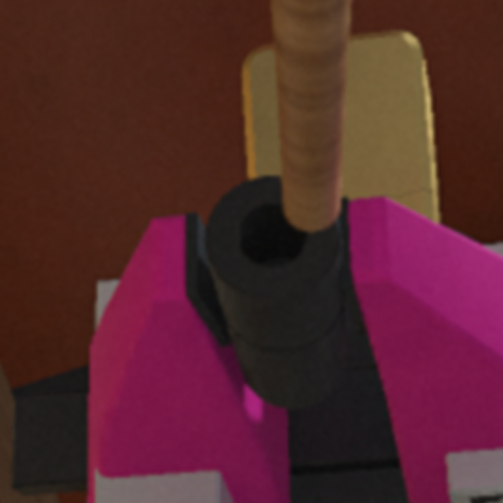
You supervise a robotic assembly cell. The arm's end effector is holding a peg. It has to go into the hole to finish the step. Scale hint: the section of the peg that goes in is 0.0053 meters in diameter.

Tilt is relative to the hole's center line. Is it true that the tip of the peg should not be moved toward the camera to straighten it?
No
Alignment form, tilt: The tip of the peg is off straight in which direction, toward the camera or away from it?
The tip is off straight by 5° away from the camera.
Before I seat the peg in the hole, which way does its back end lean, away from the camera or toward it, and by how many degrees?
Toward the camera, by 5 degrees.
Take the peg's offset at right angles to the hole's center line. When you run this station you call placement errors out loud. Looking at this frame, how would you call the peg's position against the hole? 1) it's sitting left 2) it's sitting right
2
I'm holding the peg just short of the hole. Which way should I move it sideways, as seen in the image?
Left.
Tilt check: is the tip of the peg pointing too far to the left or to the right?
left
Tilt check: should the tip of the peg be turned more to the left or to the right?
right
